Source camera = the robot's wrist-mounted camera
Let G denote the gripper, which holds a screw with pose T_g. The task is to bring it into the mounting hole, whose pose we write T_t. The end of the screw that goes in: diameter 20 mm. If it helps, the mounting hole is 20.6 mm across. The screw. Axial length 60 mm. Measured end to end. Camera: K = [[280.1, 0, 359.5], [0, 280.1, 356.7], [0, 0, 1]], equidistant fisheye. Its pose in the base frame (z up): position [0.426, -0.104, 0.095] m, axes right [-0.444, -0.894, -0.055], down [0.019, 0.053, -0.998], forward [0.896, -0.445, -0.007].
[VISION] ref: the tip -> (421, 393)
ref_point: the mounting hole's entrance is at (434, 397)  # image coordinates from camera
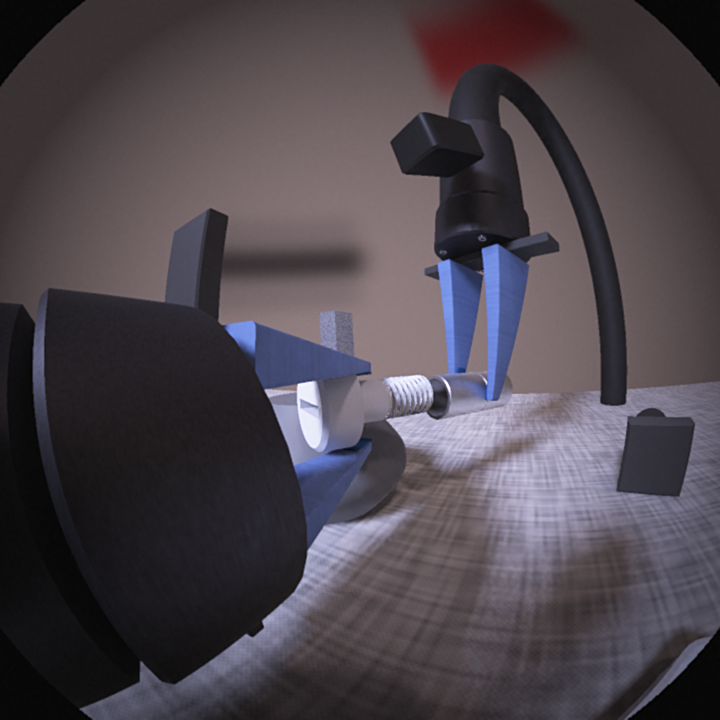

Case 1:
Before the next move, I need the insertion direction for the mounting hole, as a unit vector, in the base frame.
[0.00, -1.00, -0.05]

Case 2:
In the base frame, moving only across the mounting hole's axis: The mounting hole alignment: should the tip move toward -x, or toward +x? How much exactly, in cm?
+x, 0.11 cm

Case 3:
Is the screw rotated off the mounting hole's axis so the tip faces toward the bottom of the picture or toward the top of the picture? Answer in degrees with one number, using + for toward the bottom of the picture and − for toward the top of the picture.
-2

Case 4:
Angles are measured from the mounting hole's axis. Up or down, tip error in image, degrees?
Up 2°

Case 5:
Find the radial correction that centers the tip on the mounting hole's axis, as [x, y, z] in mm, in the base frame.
[1.1, 0.1, -2.9]

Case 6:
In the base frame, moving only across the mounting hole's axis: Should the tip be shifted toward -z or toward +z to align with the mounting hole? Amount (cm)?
-z, 0.29 cm

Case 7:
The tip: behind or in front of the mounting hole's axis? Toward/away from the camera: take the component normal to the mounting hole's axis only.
In front

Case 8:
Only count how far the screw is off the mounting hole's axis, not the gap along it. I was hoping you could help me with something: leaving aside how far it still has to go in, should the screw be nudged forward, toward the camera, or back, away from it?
back

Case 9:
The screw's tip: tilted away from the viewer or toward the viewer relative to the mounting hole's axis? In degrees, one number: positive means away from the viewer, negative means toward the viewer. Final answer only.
1

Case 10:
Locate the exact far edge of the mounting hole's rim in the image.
(423, 398)

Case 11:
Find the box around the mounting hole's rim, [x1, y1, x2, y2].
[423, 378, 447, 416]

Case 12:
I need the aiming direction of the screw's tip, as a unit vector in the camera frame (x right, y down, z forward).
[0.88, -0.03, 0.47]

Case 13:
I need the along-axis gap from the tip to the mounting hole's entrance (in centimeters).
1.04 cm

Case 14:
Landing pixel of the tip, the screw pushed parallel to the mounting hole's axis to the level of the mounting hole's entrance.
(436, 392)

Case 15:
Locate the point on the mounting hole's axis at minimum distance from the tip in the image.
(420, 399)

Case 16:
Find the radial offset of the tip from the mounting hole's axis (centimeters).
0.31 cm
